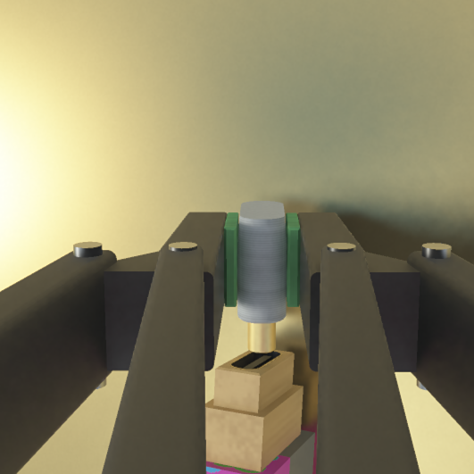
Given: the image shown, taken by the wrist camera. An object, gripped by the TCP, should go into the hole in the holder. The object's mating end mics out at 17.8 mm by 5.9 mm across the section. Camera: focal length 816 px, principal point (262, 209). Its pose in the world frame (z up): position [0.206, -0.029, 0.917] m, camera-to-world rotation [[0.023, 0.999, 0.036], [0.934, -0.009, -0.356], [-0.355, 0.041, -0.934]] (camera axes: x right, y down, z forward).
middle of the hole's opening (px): (256, 359)
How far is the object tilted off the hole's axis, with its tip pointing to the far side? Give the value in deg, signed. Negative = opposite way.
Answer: +7
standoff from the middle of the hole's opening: 4 mm
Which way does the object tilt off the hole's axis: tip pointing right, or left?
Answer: right
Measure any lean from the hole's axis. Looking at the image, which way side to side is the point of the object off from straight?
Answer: Right
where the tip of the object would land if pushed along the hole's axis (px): (260, 359)
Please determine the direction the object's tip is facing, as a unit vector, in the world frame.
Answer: [0.99, -0.08, -0.13]
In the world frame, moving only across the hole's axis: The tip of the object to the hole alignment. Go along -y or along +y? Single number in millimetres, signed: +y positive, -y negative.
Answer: -1
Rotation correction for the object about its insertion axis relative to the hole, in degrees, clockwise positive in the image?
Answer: +21
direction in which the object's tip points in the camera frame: [0.00, 0.98, 0.18]
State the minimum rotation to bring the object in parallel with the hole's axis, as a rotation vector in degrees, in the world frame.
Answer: [-1, -7, 0]
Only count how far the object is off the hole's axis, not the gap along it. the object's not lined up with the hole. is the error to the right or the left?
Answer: to the right
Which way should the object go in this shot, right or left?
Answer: It should go left.
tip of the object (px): (261, 339)
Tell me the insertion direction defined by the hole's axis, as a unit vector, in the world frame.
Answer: [1.00, -0.08, 0.00]
